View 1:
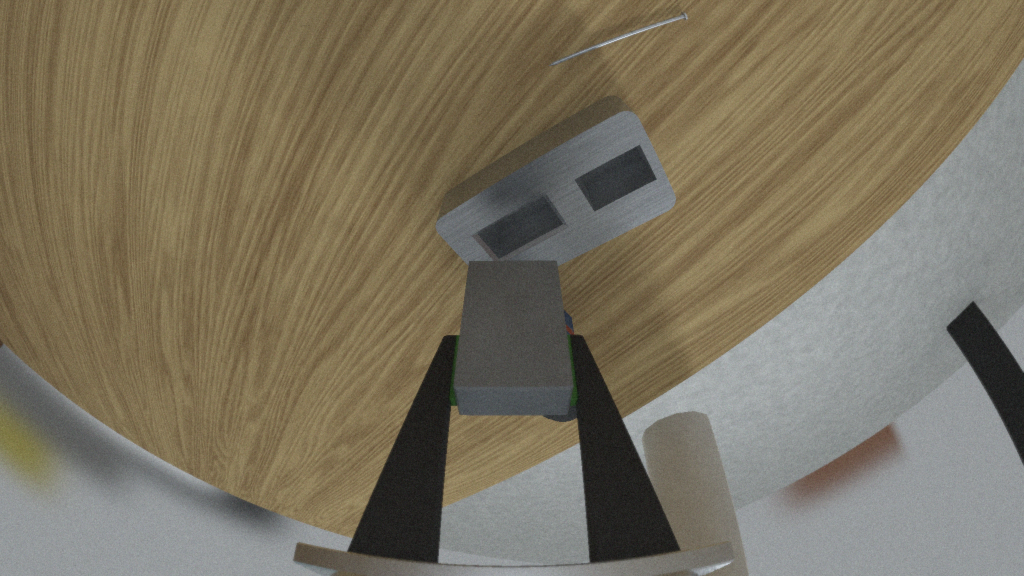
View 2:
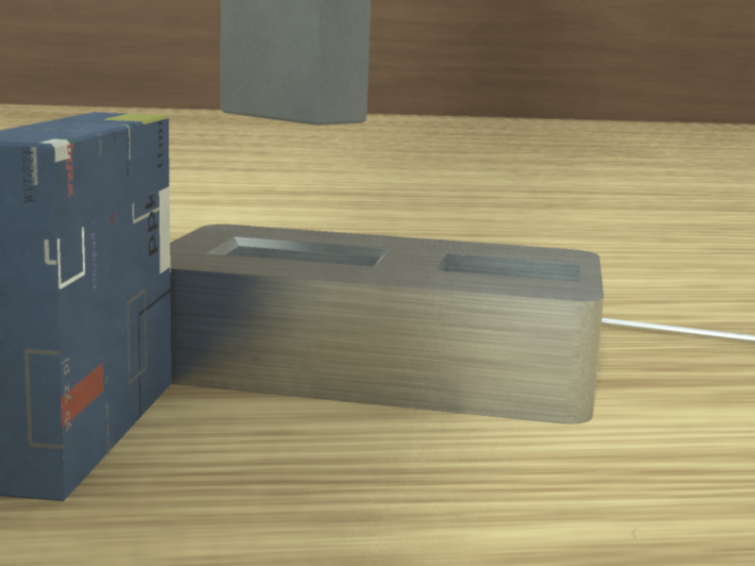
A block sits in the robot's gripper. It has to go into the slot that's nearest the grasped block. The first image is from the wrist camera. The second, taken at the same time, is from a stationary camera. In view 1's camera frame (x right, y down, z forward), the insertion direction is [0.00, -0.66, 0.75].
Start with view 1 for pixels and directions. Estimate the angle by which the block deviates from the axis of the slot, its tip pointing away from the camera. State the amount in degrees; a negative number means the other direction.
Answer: 0
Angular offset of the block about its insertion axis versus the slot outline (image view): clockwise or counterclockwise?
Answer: clockwise
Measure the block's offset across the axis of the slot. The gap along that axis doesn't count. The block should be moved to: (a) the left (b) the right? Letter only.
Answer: b
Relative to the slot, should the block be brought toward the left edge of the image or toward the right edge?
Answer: It should be brought toward the right edge.
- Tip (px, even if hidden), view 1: [513, 274]
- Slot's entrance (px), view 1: [520, 231]
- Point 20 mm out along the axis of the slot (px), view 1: [520, 255]
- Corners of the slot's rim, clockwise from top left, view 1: [477, 236], [543, 198], [563, 226], [498, 261]
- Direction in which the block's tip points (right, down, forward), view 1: [0.00, -0.66, 0.75]
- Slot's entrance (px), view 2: [300, 250]
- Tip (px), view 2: [291, 118]
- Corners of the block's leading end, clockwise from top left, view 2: [224, 113], [269, 111], [362, 123], [317, 125]
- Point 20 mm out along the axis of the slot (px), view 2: [302, 171]
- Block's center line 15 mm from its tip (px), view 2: [292, 55]
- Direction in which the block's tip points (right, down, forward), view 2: [-0.04, 0.97, 0.24]
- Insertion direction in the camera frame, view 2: [-0.04, 0.97, 0.24]
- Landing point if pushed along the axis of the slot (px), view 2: [289, 248]
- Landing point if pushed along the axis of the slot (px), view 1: [512, 232]
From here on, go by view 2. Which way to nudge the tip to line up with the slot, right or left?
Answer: Right
